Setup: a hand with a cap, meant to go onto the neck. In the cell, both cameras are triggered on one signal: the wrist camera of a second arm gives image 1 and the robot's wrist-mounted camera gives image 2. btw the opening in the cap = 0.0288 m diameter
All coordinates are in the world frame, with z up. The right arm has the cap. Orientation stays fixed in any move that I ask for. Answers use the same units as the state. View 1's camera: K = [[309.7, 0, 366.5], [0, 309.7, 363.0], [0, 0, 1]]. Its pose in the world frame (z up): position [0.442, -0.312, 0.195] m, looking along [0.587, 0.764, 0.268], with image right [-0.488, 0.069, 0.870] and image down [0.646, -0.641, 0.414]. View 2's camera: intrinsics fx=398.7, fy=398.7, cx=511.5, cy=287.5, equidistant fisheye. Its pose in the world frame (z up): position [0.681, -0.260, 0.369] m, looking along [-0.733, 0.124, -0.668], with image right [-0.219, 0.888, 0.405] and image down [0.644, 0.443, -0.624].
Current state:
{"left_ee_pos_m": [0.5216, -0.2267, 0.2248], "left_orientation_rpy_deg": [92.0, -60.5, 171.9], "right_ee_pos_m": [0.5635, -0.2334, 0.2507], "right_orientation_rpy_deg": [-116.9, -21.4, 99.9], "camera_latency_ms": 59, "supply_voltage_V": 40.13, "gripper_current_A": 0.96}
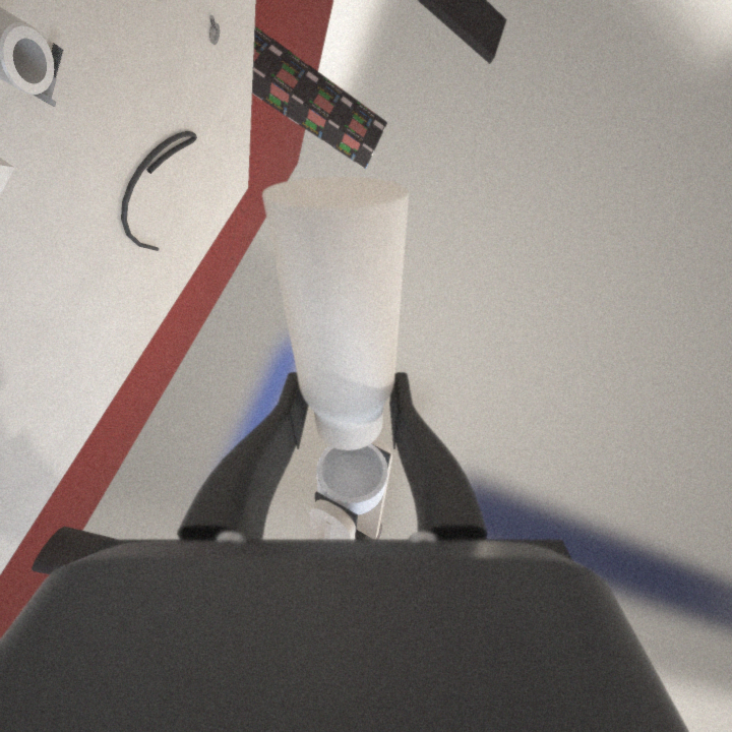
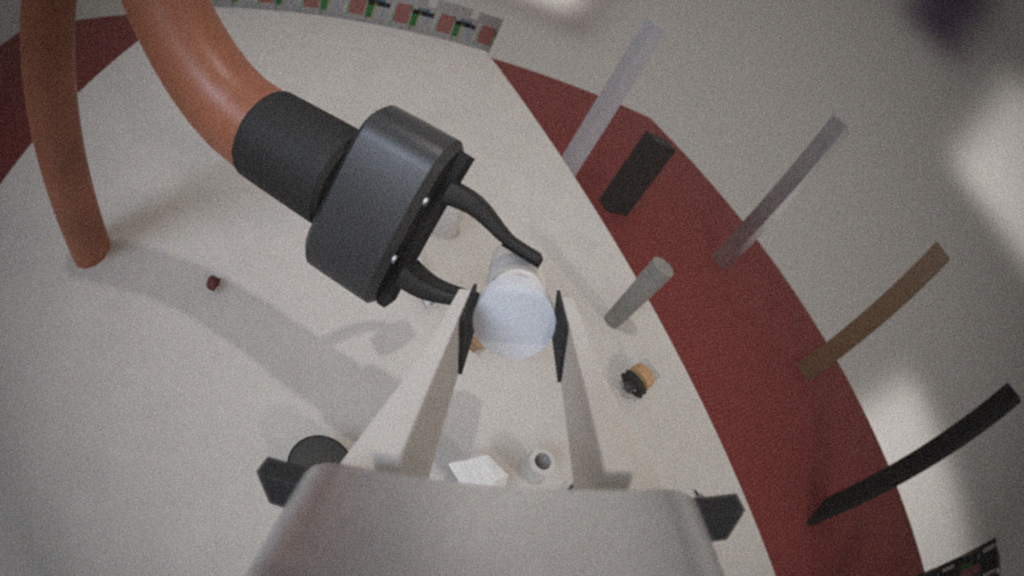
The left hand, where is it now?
[0.5216, -0.2267, 0.2248]
